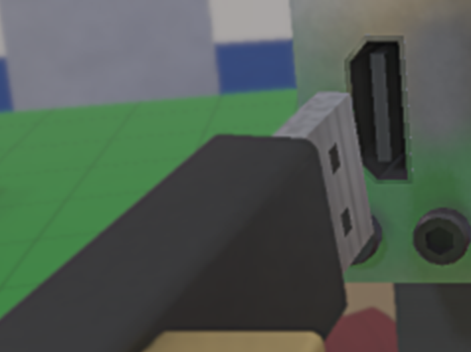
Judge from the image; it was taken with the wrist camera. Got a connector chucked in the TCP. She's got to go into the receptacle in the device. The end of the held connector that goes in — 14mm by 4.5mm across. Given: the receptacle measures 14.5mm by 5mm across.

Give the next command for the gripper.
Tilt the connector's rear end 6 degrees to the right and 11 degrees toward the top of the picture, pivoting on its tip. Move the connector 1 mm to the left and 1 mm toward the top of the picture. Then slide it straight in.
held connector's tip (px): (338,162)
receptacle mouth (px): (378,110)
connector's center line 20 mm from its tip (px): (200,318)
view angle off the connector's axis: 41 degrees
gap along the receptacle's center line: 13 mm
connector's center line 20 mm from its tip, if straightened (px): (222,267)
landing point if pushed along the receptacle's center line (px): (387,117)
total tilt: 13 degrees
